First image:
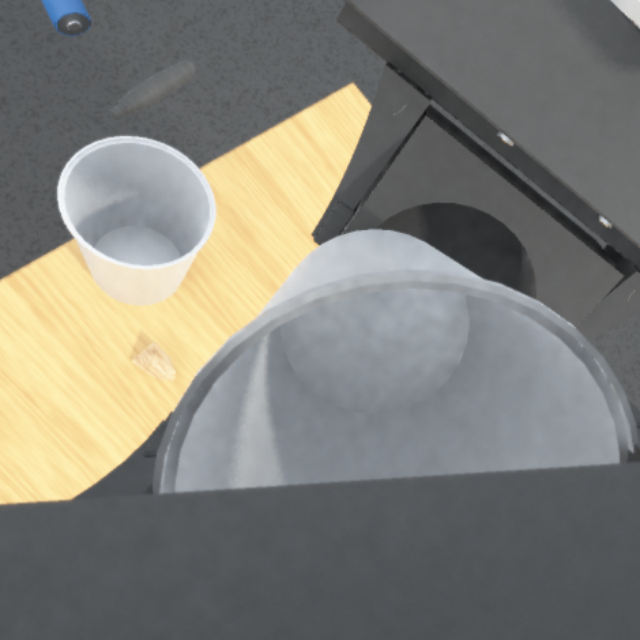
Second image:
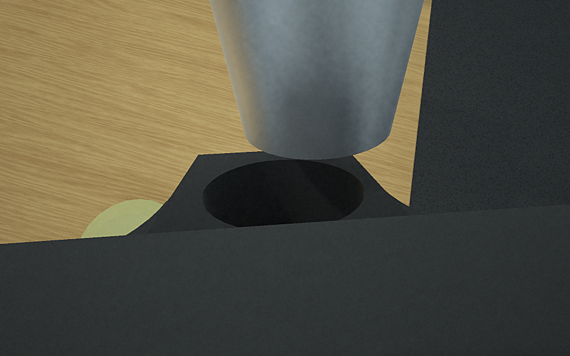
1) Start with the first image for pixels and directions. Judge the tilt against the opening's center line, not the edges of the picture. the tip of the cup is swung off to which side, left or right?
left
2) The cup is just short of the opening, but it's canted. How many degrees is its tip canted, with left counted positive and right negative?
+7°
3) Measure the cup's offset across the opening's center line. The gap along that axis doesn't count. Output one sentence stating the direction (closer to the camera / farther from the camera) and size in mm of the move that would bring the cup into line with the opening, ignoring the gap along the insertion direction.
Move it 2.8 mm closer to the camera.
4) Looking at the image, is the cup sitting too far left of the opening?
Yes
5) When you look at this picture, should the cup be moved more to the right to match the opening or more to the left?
right
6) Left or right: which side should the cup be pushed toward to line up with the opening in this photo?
right
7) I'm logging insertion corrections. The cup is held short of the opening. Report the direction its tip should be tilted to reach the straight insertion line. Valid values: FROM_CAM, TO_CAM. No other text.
TO_CAM
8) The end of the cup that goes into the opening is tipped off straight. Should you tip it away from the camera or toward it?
toward
